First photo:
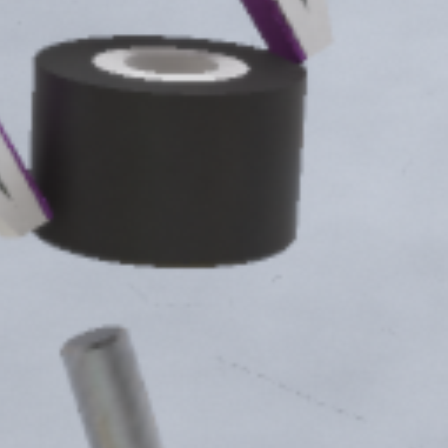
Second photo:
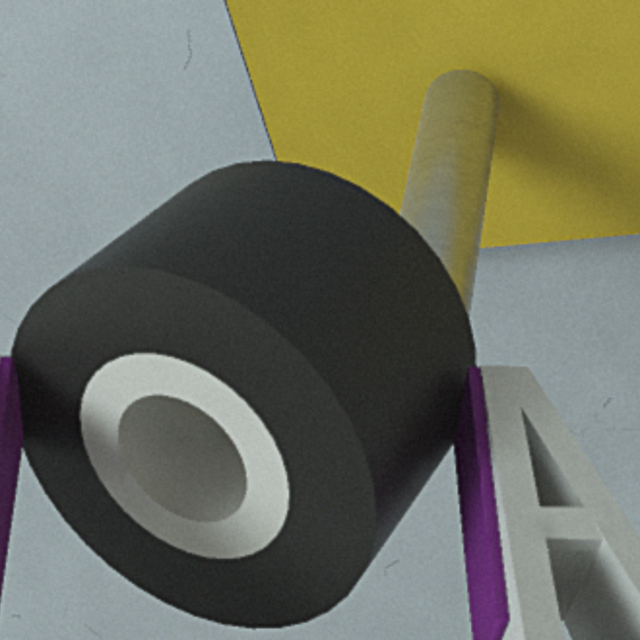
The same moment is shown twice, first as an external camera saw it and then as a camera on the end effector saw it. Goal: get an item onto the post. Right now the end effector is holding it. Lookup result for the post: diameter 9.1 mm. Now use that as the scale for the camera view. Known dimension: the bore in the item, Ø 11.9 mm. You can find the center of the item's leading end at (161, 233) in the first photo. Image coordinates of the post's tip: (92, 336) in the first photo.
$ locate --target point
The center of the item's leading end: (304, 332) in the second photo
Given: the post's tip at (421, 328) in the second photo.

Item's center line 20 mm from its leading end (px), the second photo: (191, 449)
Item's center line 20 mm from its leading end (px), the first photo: (170, 76)
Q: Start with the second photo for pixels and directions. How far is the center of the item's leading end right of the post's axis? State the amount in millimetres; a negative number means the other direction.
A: -11
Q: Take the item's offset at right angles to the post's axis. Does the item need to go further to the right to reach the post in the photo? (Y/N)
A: Y
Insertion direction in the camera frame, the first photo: [0.29, 0.93, 0.22]
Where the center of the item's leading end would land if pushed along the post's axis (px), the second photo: (325, 255)
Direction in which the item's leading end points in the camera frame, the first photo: [-0.05, 0.96, 0.29]
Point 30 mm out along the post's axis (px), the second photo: (378, 569)
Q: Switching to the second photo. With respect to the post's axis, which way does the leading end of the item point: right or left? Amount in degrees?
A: Right, 18 deg
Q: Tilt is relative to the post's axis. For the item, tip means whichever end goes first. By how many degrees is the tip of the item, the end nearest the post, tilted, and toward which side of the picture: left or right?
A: 18° to the right
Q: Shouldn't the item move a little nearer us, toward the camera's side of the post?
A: No
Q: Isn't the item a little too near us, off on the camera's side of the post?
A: Yes
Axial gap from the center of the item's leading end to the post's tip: 11 mm
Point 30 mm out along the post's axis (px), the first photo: (23, 112)
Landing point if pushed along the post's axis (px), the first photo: (185, 315)
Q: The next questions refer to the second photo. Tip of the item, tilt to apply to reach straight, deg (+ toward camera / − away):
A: 9°
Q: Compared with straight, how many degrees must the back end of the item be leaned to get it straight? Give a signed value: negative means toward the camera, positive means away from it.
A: +9°
